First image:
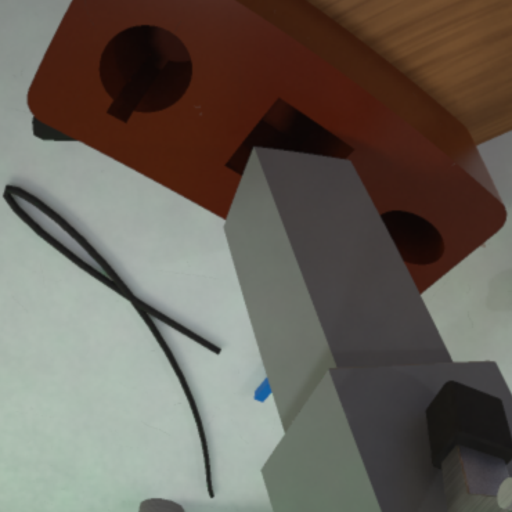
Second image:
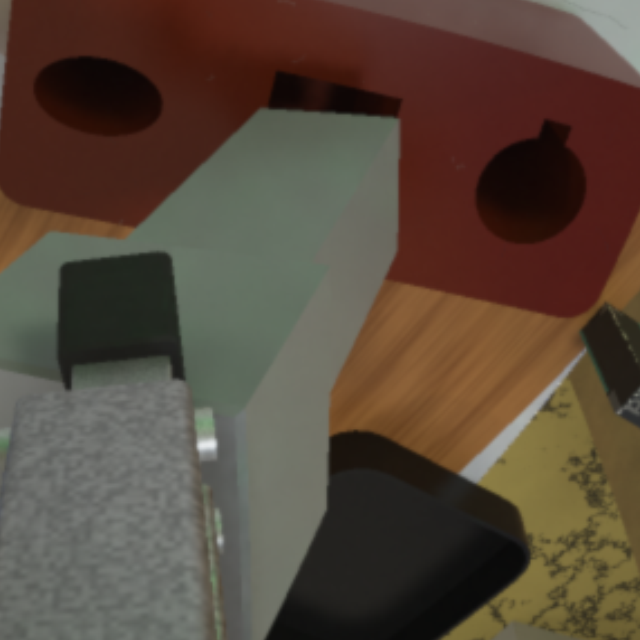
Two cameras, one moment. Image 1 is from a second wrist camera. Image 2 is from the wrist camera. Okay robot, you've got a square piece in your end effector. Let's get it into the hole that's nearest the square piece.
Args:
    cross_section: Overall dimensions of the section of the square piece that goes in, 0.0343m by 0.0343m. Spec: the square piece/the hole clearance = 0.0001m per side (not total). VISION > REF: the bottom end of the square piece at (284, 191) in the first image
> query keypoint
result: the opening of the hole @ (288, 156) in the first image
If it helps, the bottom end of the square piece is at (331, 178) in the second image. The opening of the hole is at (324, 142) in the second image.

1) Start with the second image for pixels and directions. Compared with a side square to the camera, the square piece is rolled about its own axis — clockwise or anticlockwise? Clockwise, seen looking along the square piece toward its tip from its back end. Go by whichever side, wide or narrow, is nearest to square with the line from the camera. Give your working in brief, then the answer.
Across its tip, its midline runs from (268, 172) to (396, 184)
Square to the camera, that would run from (276, 140) to (385, 217)
So it's rolled about 33° anticlockwise
Answer: anticlockwise

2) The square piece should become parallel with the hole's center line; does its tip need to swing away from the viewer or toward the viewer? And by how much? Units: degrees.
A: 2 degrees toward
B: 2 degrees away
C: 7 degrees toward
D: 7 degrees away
C

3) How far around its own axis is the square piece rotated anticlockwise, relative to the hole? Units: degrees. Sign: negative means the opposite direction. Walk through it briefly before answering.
Across its tip, its midline runs from (268, 172) to (396, 184)
Matched to the hole, that would run from (269, 155) to (393, 202)
So it's rolled about 17° anticlockwise
Answer: 17

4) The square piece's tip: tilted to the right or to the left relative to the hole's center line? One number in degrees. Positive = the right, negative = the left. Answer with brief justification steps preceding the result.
Tip at (331, 178)
50 mm back along its center line: (265, 272)
If it were straight, that would be at (349, 290)
The difference has a component of 80.2 px to the left
At about 4.98 px/mm, that's 80.2 / 4.98 = 16.1 mm
Its back end leans asin(16.1 / 50) = 19° that way, so its tip points to the right
Answer: 19

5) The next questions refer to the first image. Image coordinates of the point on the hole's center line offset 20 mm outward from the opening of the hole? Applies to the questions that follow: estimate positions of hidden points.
(286, 183)

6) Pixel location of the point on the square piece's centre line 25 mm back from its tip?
(305, 243)

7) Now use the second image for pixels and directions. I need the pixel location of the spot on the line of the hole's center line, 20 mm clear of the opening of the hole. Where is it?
(330, 175)

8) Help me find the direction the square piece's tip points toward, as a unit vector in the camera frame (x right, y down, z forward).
[0.48, -0.48, 0.74]

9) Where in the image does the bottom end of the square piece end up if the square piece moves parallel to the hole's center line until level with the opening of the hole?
(323, 139)

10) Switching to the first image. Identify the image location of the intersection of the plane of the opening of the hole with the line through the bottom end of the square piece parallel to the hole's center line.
(287, 159)

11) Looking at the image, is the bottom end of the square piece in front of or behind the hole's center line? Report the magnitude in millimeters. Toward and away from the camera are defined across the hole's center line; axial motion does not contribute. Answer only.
1.1 mm behind

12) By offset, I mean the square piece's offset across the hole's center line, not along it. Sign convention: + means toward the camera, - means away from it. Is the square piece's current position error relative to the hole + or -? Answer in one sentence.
The error is -.

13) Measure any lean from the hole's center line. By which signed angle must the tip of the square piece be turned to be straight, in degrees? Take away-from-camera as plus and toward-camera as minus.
+9°

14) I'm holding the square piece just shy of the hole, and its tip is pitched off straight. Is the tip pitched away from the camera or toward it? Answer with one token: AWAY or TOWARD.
TOWARD
